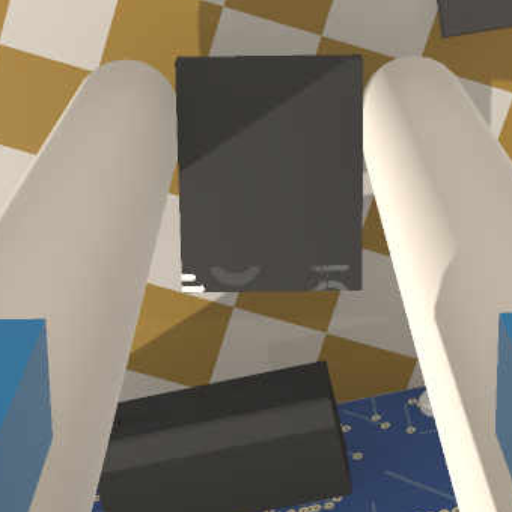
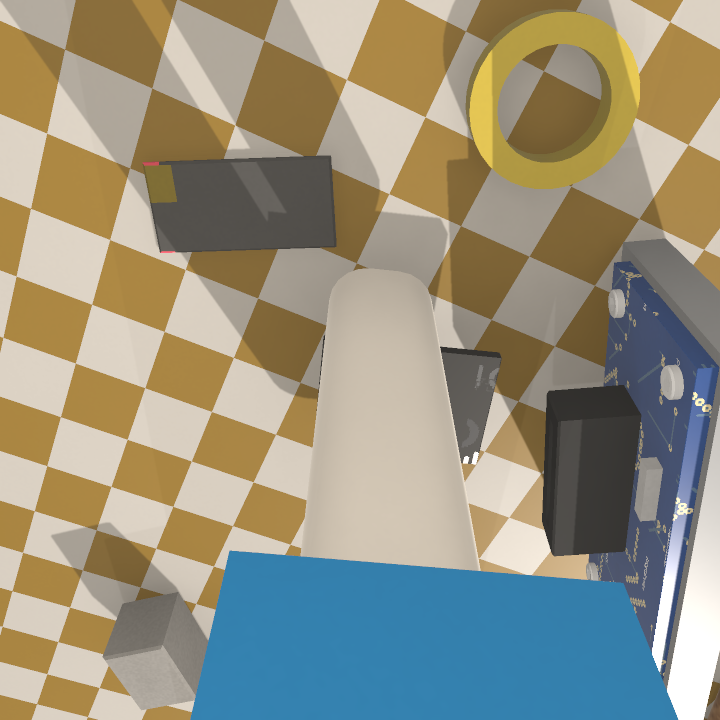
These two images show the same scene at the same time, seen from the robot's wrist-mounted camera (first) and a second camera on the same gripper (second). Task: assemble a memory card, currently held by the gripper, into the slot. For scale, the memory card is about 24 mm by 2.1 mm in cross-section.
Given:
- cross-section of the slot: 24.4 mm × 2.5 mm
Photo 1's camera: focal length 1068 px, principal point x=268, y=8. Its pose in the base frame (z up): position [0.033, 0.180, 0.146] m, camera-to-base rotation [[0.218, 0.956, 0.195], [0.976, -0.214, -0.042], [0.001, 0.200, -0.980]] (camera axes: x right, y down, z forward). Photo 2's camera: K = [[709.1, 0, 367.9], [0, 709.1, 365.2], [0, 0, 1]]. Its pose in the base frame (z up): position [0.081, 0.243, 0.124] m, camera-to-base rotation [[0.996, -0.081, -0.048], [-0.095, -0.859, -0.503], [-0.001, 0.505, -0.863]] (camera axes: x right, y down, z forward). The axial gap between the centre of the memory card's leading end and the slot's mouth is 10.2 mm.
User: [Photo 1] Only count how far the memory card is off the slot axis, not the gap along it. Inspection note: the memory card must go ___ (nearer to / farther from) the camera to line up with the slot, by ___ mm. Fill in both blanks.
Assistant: Nearer to, 5.7 mm
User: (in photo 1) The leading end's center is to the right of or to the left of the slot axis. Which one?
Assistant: Right
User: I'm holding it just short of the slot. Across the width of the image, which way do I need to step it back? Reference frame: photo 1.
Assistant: To the left.
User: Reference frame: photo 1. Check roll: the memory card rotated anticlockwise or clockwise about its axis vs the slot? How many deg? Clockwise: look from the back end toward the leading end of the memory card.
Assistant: 0°
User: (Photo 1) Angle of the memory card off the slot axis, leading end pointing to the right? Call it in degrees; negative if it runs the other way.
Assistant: -12
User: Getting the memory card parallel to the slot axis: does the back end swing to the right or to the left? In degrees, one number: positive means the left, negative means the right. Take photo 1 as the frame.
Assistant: 12
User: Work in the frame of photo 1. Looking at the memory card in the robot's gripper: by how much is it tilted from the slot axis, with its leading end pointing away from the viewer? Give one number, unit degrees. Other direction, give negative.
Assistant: 2
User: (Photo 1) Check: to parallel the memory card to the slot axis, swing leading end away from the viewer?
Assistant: No
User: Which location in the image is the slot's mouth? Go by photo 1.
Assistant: x=209, y=401
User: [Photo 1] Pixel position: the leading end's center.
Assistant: x=272, y=288
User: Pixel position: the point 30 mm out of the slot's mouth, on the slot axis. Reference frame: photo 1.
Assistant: x=153, y=188
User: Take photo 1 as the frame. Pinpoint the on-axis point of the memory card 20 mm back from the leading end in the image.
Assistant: x=270, y=146
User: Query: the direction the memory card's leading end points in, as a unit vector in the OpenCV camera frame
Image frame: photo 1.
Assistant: [0.01, 0.98, 0.20]
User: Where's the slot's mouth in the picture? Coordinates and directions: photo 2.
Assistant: x=549, y=476
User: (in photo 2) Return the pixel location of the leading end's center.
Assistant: x=488, y=410
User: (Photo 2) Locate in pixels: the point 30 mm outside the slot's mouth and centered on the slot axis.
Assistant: x=388, y=487
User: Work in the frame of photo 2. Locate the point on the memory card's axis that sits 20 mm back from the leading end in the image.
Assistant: x=382, y=400
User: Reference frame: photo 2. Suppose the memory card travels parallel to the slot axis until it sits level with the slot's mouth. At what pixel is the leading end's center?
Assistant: x=542, y=406
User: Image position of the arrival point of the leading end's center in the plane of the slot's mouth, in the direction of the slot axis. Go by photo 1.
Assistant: x=288, y=356
